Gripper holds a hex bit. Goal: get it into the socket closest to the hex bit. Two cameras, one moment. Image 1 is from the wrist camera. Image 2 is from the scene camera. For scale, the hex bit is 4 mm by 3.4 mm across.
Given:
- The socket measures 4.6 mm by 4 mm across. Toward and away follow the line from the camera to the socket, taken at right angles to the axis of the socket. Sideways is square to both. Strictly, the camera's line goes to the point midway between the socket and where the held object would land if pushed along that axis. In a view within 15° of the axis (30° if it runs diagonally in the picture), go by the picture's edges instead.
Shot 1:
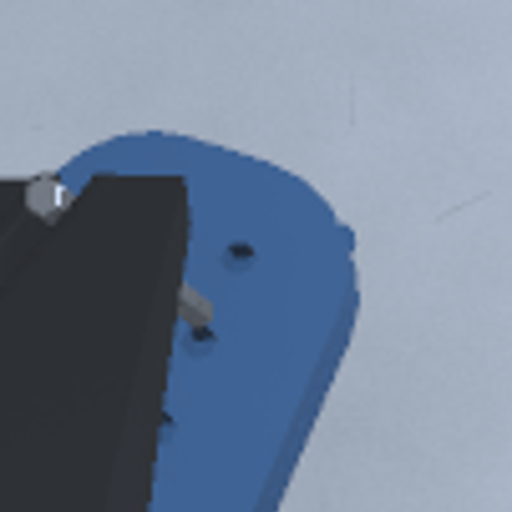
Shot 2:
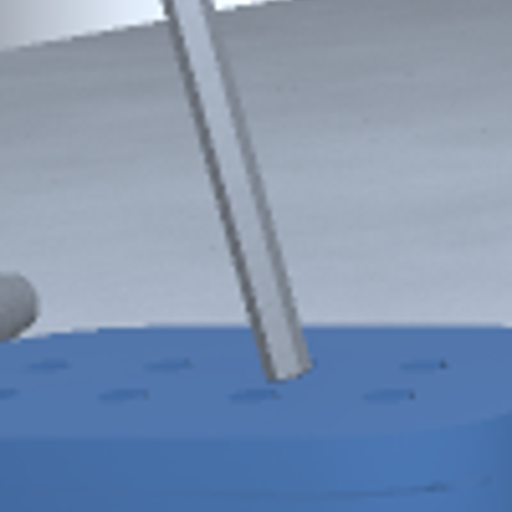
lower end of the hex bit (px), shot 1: [199, 313]
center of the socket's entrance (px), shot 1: [198, 342]
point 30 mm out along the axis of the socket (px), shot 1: [132, 233]
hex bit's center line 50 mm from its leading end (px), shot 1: [47, 199]
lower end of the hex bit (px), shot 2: [289, 376]
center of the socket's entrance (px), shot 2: [253, 395]
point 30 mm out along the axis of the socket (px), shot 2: [223, 21]
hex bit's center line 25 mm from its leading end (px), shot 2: [207, 74]
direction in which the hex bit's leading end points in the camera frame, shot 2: [0.26, 0.92, 0.30]
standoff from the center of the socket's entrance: 1.4 mm
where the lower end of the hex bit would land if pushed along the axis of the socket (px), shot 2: [290, 392]
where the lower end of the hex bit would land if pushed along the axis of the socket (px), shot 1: [201, 317]

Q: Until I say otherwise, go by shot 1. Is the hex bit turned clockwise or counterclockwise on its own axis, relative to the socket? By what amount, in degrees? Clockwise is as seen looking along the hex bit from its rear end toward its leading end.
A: Hard to tell from this view: somewhere between 7 degrees clockwise and 29 degrees counterclockwise. A closer look or another angle would help.

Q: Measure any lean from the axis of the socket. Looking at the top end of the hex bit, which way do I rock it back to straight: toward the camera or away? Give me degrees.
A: Away from the camera, 8°

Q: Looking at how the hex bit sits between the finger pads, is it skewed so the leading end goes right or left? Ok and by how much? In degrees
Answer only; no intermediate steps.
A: 0 degrees

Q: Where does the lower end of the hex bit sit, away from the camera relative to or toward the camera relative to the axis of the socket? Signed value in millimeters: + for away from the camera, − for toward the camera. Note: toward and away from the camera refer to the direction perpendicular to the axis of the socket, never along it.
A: 2.5

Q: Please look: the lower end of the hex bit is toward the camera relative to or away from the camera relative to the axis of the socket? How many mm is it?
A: away, 2.5 mm

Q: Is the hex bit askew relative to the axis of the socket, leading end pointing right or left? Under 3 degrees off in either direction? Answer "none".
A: right

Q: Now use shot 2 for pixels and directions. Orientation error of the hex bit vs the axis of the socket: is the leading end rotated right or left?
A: right

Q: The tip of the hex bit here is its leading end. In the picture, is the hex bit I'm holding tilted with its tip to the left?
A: No

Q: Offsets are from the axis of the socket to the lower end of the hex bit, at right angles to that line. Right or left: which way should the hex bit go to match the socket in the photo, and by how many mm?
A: Left, 3.1 mm

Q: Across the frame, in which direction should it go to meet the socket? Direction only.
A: left
